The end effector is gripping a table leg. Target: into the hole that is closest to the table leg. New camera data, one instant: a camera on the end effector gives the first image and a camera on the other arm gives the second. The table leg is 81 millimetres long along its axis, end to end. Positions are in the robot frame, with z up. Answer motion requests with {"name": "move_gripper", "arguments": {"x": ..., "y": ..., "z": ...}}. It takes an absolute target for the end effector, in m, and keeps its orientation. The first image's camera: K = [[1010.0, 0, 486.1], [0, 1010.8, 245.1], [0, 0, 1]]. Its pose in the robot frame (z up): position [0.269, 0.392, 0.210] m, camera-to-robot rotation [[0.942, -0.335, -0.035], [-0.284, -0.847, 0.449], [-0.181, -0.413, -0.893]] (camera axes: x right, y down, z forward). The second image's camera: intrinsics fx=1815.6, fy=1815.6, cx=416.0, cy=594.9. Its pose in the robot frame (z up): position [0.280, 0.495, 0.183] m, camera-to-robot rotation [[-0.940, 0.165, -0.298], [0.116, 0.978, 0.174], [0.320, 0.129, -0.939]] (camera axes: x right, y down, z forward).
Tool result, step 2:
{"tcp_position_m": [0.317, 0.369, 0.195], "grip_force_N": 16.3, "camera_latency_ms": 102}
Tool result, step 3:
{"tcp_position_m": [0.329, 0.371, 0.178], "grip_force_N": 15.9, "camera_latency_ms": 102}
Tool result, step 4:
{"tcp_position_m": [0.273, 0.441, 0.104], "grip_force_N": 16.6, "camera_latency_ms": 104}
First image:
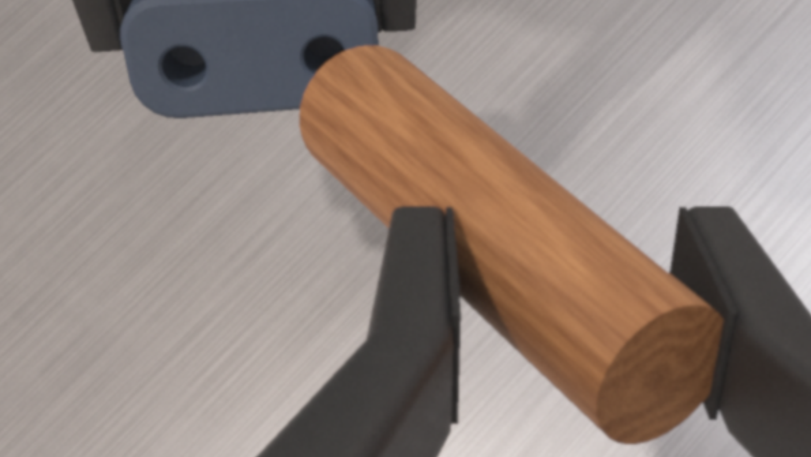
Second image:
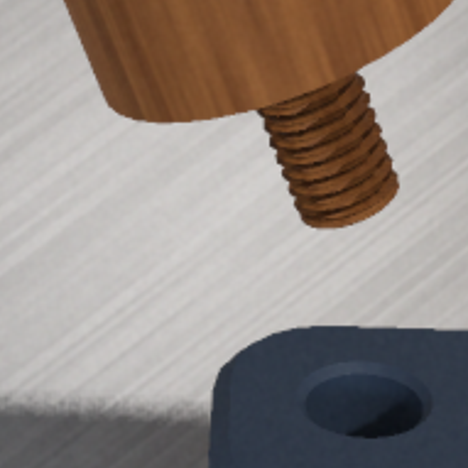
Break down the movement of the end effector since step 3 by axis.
[-0.056, 0.070, -0.074]
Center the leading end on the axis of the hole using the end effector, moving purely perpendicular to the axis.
{"name": "move_gripper", "arguments": {"x": 0.272, "y": 0.441, "z": 0.104}}
